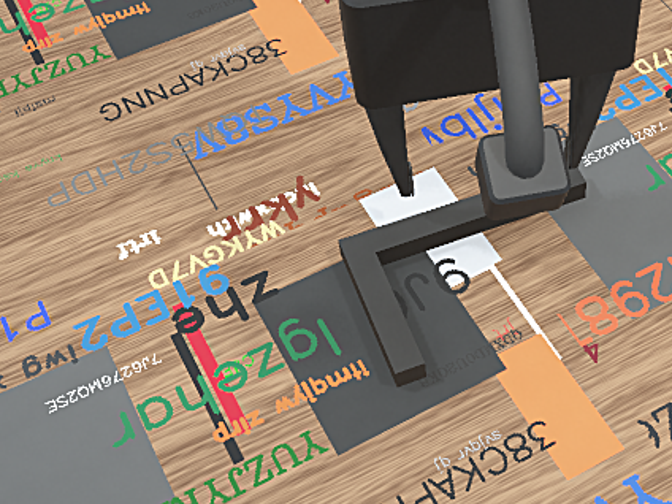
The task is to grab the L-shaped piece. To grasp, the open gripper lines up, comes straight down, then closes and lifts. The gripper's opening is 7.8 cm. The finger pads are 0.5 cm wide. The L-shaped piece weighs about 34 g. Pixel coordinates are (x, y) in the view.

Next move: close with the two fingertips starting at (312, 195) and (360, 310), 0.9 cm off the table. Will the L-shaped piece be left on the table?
Yes
